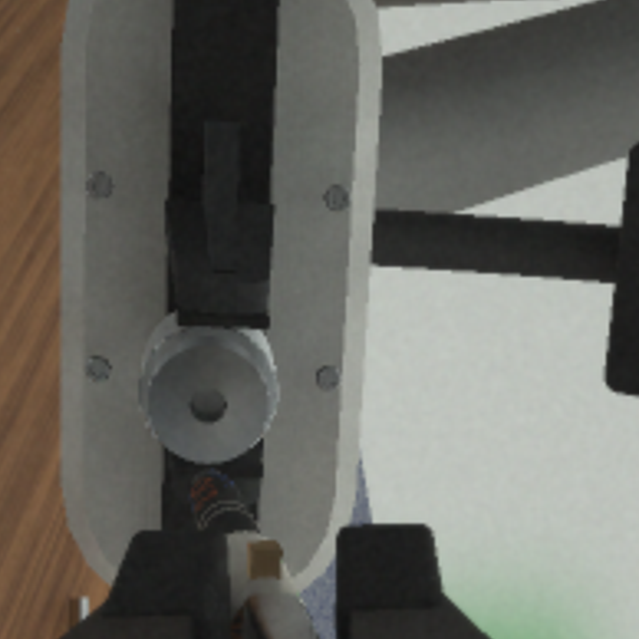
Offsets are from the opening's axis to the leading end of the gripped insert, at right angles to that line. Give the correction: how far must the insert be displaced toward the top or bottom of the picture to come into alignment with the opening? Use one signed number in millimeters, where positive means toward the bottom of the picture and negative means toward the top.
-7 mm
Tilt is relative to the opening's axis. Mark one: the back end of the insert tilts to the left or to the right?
right
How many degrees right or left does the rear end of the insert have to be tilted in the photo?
6° left.
